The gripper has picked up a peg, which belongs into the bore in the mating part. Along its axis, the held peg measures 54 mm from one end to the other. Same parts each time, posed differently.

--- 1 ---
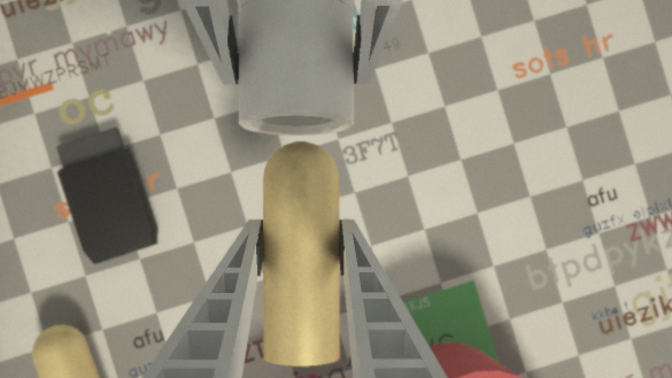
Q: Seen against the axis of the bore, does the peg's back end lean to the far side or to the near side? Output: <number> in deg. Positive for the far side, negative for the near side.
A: 0

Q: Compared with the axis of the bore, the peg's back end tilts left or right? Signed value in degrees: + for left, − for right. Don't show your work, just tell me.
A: 0

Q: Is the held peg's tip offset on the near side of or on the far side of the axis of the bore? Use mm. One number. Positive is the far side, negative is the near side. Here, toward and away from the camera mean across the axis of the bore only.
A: -2.9

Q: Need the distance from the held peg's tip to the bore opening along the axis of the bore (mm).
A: 5.0

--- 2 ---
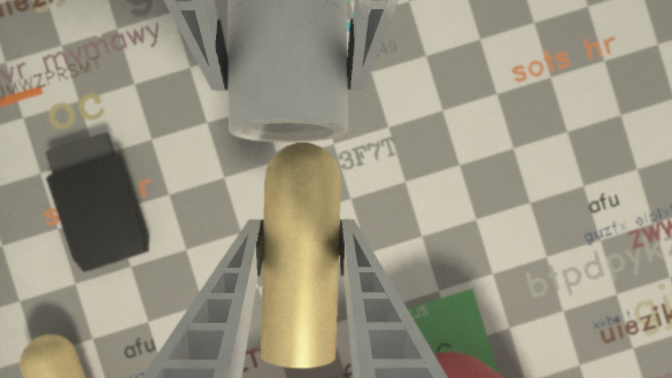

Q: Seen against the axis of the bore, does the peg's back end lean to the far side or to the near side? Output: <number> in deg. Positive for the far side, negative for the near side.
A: +5

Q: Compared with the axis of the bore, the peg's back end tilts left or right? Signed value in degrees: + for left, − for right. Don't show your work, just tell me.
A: +2

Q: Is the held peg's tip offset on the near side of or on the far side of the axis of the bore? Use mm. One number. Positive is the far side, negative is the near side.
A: -0.1

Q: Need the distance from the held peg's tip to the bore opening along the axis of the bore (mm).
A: 2.6

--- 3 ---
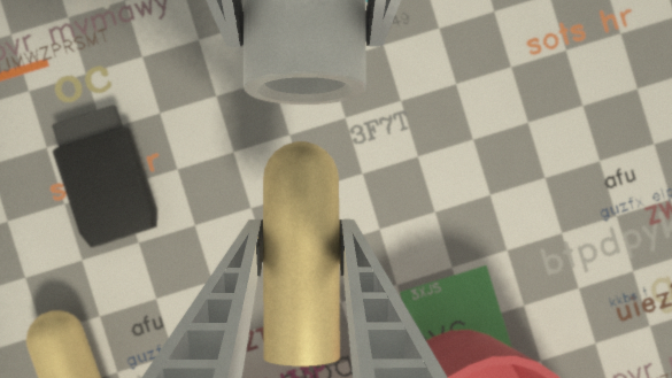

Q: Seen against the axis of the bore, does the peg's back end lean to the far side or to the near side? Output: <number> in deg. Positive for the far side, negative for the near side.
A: 0

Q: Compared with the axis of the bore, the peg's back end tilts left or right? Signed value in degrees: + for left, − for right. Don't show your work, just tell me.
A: 0

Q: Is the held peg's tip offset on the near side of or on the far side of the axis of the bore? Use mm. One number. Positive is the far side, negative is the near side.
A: +6.1

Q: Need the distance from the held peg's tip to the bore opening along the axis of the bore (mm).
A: 11.5

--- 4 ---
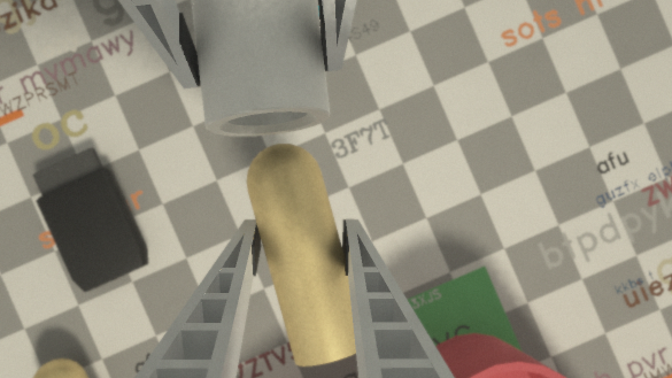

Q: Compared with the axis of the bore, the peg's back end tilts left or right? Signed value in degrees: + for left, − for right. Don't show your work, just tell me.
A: -9

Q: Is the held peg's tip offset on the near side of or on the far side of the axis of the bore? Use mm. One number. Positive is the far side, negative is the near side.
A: +8.5

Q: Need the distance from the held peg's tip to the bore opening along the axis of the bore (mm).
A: 4.0

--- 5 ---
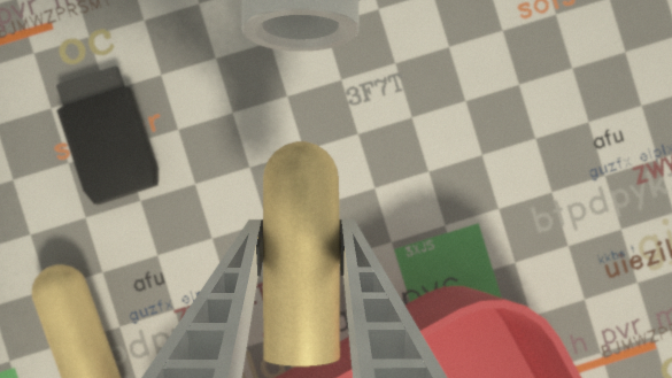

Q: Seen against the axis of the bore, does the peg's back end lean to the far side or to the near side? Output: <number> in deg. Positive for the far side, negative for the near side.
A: 0

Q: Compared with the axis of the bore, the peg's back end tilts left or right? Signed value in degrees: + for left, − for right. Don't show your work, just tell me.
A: 0

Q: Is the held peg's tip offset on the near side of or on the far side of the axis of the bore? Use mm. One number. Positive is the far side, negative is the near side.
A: 0.0

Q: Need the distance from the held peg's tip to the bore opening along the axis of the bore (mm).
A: 27.8

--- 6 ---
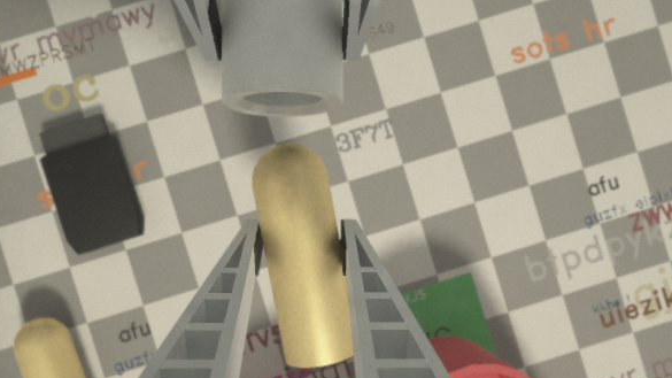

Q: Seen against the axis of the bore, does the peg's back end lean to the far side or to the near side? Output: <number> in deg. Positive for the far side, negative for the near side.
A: +5

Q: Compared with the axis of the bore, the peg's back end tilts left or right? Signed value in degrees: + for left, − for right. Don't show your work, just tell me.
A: -11

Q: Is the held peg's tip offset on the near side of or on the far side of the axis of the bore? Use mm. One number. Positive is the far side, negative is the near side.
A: +2.2

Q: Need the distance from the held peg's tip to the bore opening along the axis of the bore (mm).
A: 9.6

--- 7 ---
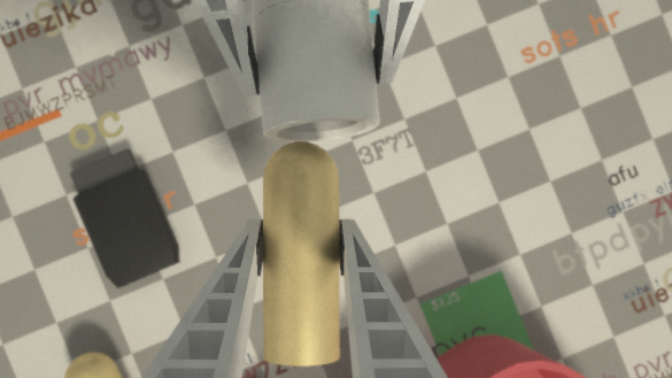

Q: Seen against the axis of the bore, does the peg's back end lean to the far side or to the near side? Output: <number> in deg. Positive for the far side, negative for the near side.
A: 0

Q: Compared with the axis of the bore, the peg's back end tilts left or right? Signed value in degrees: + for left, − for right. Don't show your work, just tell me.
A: +5

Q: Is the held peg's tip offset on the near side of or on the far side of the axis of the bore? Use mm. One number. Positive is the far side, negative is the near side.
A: -0.5

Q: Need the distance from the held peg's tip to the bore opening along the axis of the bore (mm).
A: 2.5

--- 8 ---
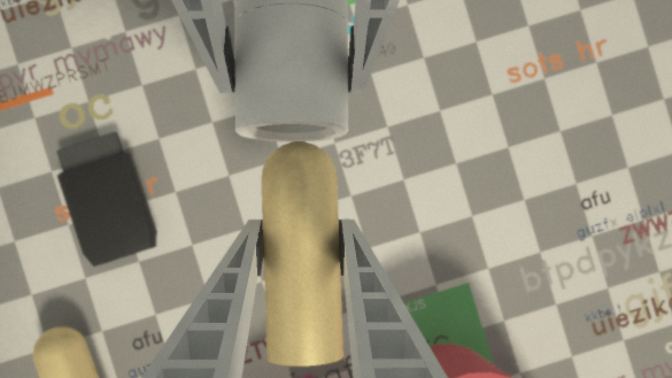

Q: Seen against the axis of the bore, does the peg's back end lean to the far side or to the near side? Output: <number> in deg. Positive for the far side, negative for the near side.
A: 0

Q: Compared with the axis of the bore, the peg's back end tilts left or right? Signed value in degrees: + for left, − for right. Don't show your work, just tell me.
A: -2

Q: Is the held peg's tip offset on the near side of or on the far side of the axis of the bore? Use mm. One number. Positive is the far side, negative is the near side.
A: -5.8

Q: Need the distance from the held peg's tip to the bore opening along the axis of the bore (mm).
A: 3.5
